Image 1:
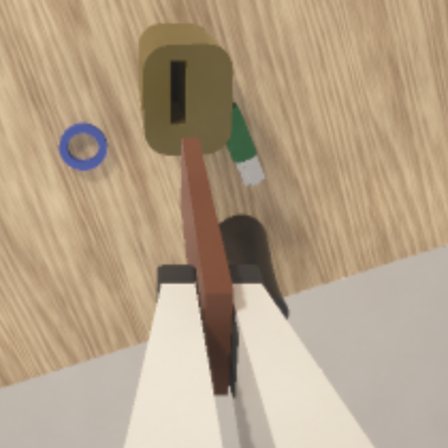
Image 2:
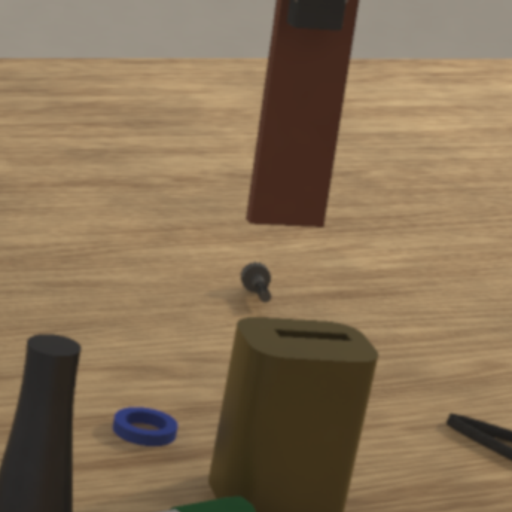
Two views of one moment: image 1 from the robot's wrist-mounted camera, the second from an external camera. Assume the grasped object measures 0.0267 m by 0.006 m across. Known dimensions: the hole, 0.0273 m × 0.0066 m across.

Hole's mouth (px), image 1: [178, 93]
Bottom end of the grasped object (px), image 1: [189, 172]
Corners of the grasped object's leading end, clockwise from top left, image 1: [181, 137], [198, 137], [196, 205], [180, 205]
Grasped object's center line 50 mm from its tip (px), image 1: [200, 243]
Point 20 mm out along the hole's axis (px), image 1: [183, 105]
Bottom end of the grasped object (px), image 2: [284, 223]
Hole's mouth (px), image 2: [313, 334]
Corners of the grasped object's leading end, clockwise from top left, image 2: [245, 219], [318, 222], [323, 227], [249, 224]
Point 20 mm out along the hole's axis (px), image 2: [324, 283]
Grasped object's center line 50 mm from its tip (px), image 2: [305, 82]
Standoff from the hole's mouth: 41.4 mm
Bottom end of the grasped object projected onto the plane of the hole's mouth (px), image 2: [263, 332]
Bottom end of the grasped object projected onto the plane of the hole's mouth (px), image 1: [178, 136]

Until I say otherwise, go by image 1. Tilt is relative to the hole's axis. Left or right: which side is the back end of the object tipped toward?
Left

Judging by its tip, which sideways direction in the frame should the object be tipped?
Left

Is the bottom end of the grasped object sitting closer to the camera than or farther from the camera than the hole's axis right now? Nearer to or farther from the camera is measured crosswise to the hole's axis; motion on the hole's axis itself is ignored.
Farther

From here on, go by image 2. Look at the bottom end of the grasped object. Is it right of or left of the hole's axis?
Left

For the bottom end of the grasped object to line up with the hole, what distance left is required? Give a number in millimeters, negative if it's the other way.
-17.6
